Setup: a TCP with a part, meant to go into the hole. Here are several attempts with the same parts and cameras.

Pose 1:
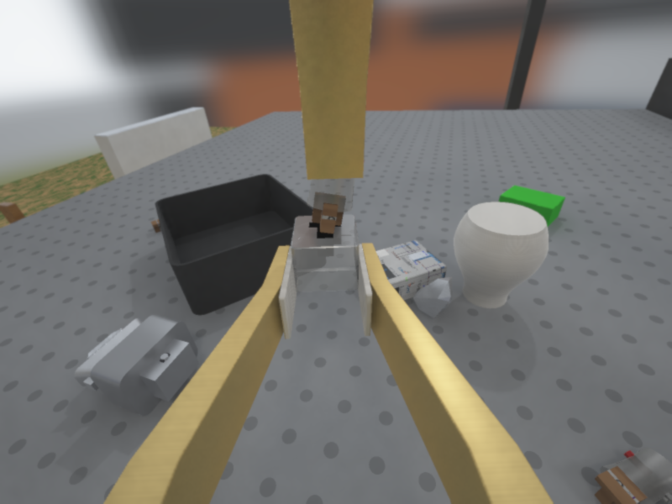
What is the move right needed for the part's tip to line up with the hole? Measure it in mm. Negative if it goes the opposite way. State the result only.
-1

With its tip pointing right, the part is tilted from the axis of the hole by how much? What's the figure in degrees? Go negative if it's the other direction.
-10

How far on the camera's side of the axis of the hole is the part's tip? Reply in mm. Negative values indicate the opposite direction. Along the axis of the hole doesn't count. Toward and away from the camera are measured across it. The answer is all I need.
2

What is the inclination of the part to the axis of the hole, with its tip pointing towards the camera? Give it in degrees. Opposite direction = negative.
5
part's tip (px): (326, 226)
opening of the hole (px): (325, 229)
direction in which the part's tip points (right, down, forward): [-0.15, 0.87, 0.47]

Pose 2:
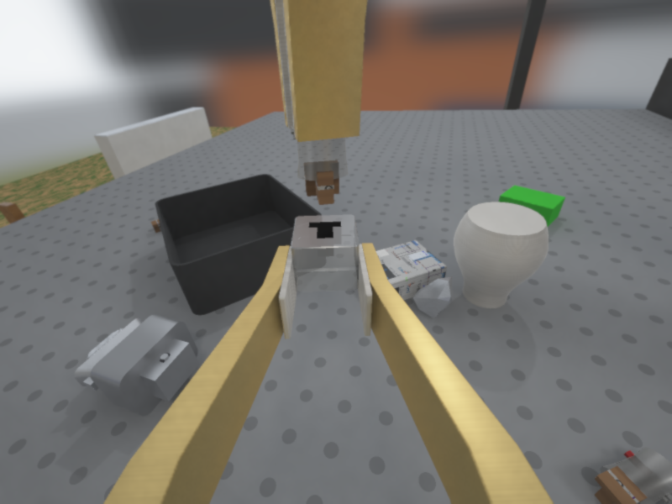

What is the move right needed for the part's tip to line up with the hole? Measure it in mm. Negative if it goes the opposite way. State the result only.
0

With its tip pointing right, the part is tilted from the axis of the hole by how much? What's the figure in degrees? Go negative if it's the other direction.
0

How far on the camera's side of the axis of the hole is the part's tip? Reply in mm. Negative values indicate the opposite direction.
6

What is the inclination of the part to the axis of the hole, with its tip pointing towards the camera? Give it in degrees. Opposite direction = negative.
1
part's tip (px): (324, 197)
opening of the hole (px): (325, 229)
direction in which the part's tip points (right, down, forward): [0.02, 0.84, 0.55]

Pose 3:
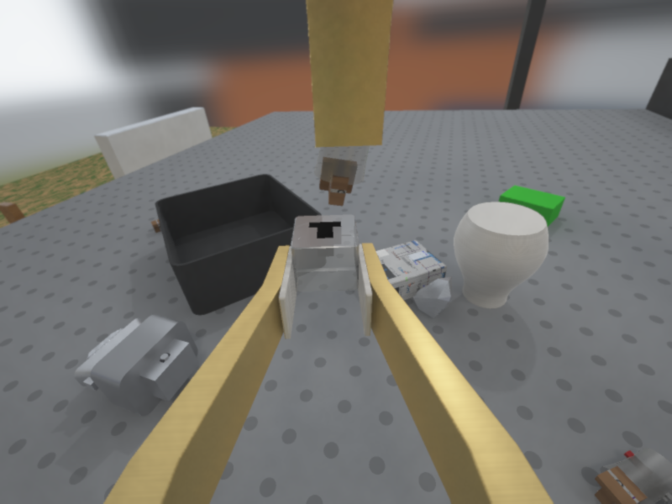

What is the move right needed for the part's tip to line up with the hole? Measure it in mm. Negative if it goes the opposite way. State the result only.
-5

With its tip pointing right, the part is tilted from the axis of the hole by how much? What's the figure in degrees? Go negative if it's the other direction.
-10

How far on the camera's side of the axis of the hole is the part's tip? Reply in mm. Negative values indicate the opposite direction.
4

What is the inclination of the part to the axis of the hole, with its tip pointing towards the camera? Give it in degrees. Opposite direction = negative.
-12
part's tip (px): (335, 195)
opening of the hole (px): (325, 229)
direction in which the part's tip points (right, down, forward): [-0.16, 0.69, 0.70]

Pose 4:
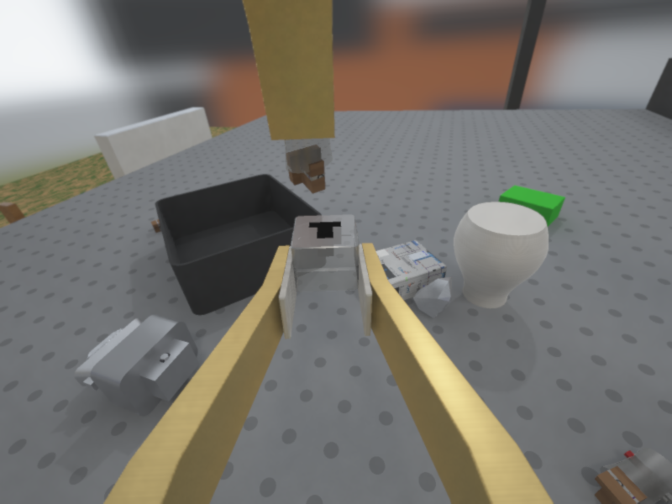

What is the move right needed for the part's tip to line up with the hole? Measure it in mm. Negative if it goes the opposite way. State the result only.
4

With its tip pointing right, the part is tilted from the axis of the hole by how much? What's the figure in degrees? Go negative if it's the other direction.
1

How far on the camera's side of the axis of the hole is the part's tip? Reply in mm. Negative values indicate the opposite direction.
-1

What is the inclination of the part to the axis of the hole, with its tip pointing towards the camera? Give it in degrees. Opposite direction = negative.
-11
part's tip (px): (311, 184)
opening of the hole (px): (325, 229)
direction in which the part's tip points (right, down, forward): [0.02, 0.70, 0.71]

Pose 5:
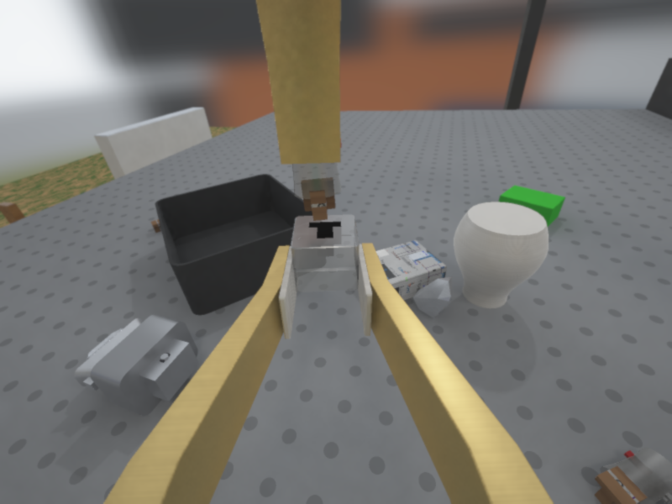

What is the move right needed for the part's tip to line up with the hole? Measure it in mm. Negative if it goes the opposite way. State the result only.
2

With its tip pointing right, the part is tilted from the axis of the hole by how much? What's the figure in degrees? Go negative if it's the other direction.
3

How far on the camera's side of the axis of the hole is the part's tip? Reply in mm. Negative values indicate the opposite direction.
2

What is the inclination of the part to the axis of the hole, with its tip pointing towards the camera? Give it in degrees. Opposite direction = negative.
-1
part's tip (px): (320, 213)
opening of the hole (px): (325, 229)
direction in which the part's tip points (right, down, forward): [0.08, 0.82, 0.57]

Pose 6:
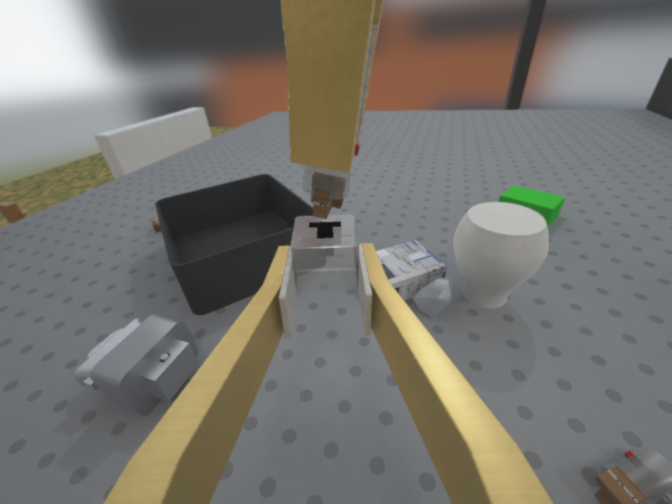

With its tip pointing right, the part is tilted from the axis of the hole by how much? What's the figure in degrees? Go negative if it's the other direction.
-6

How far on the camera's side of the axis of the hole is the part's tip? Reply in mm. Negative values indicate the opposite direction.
2

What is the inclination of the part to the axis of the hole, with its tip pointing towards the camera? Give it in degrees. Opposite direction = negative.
-9
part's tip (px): (324, 209)
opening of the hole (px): (325, 229)
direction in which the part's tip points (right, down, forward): [-0.09, 0.72, 0.68]

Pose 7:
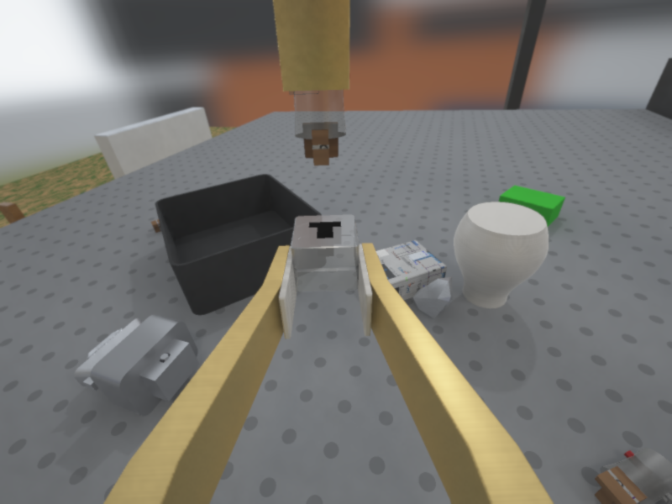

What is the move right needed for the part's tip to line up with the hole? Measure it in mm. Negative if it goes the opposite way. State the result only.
0

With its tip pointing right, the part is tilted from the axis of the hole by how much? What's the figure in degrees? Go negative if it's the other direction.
0

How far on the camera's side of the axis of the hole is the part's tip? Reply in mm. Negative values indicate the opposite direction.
0

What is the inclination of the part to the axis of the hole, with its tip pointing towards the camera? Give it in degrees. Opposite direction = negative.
0
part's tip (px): (321, 160)
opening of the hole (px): (325, 229)
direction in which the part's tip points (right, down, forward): [0.02, 0.83, 0.56]

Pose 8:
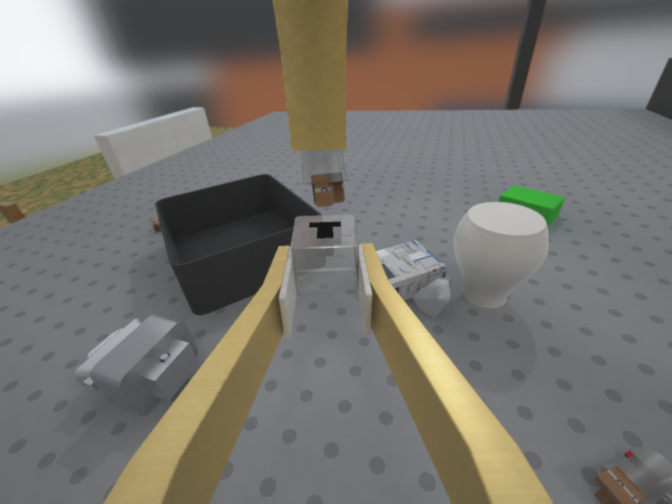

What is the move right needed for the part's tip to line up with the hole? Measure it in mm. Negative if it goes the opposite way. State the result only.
-1

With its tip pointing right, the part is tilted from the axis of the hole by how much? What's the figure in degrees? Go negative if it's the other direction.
4

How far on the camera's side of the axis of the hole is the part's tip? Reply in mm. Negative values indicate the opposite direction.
-2

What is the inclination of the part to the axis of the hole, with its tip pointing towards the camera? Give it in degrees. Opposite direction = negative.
18
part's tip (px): (327, 204)
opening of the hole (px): (325, 229)
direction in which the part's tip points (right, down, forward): [0.11, 0.96, 0.28]
